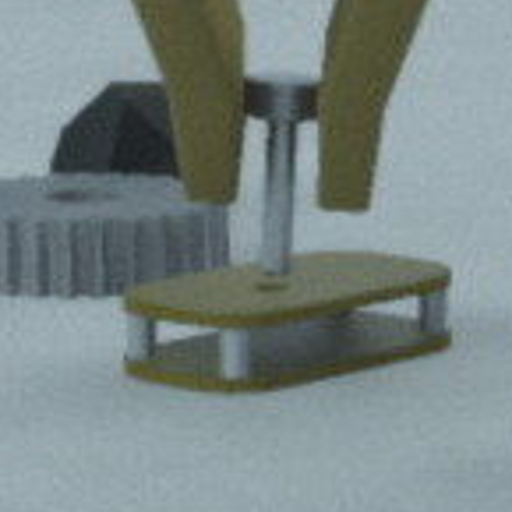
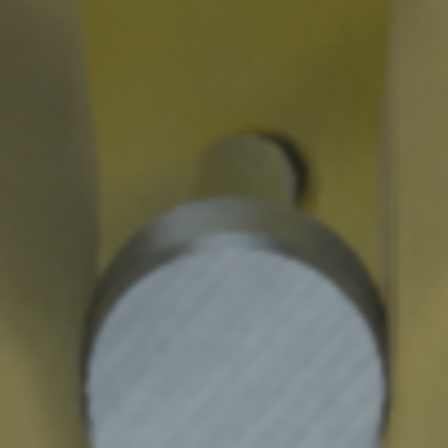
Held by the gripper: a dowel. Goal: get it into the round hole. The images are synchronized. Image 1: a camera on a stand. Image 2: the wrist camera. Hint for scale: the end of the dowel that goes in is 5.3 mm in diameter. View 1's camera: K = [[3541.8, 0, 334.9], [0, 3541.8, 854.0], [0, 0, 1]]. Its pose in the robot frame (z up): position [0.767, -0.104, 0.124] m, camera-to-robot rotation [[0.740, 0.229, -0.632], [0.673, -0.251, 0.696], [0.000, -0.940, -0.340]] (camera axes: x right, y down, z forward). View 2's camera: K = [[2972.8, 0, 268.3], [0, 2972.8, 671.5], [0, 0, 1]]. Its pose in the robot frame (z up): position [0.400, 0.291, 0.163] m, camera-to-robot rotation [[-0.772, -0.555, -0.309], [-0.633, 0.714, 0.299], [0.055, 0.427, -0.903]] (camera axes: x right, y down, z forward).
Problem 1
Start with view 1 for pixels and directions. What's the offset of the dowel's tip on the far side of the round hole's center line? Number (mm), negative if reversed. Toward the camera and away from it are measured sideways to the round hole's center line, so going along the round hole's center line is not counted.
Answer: -1.1
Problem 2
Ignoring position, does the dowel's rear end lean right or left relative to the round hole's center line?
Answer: right
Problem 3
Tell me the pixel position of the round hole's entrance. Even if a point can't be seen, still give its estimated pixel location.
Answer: x=269, y=287
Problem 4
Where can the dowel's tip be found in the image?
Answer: x=275, y=273
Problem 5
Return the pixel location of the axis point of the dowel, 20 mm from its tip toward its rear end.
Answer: x=281, y=152
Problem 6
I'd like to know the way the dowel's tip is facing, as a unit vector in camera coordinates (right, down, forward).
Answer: [-0.05, 0.93, 0.35]
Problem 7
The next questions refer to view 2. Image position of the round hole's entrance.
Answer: x=259, y=187
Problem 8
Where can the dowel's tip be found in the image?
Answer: x=241, y=180
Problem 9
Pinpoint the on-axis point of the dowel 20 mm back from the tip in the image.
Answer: x=238, y=301
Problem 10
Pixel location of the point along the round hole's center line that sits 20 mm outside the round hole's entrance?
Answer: x=281, y=309
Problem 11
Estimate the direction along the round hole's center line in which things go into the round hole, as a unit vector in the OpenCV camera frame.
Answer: [-0.05, -0.43, 0.90]
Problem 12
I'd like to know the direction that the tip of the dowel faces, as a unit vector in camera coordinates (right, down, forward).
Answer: [0.00, -0.42, 0.91]
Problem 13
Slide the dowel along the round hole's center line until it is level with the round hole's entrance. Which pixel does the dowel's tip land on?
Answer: x=239, y=167
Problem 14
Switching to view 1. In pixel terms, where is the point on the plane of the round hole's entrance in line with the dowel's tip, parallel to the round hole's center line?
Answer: x=275, y=288
